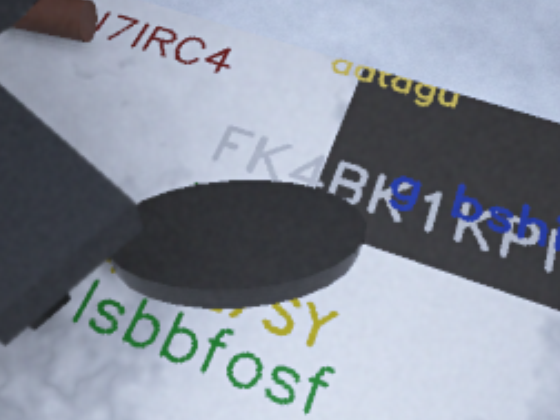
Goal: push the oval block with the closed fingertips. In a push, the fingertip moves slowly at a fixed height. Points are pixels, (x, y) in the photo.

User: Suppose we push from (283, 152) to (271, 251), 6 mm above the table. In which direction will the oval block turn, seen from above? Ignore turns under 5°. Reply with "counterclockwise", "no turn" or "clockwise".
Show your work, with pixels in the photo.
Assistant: In the photo, it goes mostly down.
The center of mass is at (236, 243).
The push's line passes right of the center of mass.
Pushing down, right of the center of mass, turns it clockwise.
Answer: clockwise
